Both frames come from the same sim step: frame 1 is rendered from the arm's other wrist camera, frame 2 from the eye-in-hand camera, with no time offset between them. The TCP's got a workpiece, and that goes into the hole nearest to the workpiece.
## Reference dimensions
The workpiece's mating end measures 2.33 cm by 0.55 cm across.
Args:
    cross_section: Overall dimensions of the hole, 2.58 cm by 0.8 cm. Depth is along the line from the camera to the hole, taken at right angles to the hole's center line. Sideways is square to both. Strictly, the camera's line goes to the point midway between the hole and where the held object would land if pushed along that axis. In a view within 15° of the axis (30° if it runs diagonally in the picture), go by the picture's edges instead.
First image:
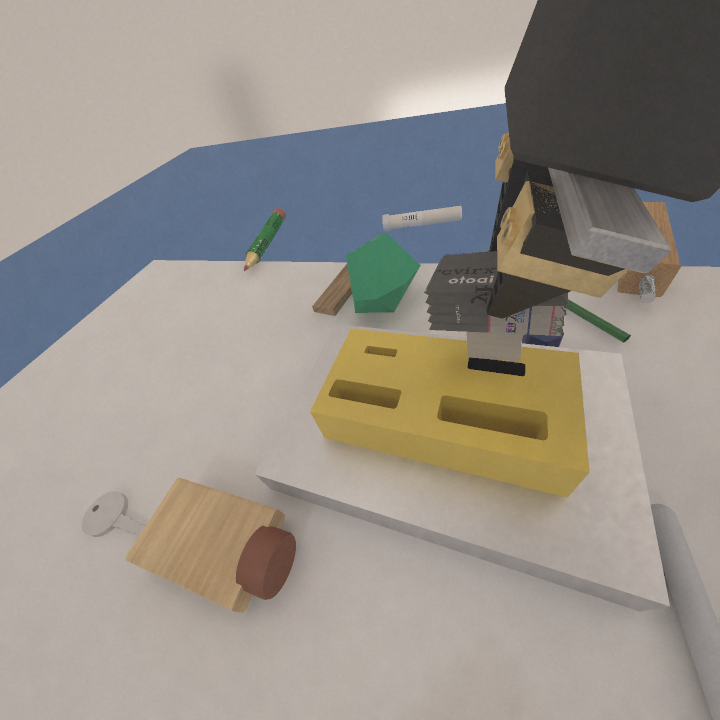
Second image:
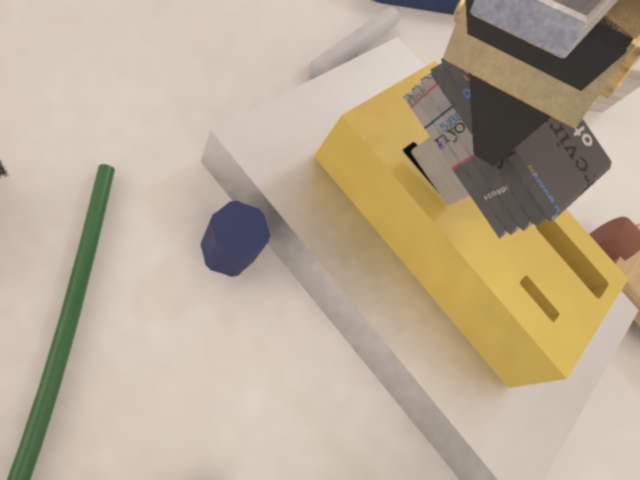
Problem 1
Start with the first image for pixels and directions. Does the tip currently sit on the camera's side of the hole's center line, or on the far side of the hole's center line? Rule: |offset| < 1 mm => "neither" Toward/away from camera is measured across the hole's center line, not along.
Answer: far side
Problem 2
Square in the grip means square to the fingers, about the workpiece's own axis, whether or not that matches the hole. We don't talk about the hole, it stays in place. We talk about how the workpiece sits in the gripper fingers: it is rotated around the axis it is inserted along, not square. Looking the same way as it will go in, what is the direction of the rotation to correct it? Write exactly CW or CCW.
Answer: CCW
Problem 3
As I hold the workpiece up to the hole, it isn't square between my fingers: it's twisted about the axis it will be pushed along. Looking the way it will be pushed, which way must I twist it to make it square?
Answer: Counterclockwise
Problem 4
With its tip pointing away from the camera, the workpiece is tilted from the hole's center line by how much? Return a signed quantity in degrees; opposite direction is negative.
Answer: -6
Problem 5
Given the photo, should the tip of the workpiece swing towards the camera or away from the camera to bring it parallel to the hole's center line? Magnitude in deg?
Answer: 6° away
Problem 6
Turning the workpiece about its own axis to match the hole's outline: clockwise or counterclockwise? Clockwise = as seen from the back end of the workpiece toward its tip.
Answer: counterclockwise
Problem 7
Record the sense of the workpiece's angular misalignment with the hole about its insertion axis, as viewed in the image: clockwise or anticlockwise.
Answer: clockwise
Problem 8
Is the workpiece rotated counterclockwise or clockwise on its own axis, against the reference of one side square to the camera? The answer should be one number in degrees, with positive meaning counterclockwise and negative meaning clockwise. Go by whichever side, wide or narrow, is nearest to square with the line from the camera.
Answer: -6
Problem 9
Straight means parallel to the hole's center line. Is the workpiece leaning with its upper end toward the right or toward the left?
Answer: Its upper end is leaning toward the left.
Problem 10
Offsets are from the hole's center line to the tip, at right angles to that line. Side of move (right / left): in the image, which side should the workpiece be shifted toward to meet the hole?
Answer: Right
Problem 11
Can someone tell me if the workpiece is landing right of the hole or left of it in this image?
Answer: It's landing left of it.
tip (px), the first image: (493, 355)
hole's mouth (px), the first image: (495, 366)
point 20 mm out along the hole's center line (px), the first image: (501, 337)
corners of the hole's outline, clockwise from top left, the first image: (469, 356), (525, 363), (525, 376), (466, 368)
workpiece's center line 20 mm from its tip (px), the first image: (494, 322)
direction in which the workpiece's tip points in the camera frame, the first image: [0.25, 0.74, 0.62]
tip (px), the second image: (434, 175)
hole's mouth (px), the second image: (430, 172)
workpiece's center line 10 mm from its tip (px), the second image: (451, 164)
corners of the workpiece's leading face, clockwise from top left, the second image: (411, 152), (421, 146), (456, 197), (446, 204)
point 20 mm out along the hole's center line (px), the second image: (465, 141)
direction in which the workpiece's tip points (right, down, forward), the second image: [-0.34, 0.23, 0.91]
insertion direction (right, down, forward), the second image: [-0.36, 0.38, 0.85]
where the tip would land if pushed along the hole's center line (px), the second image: (428, 180)
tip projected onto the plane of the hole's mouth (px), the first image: (492, 360)
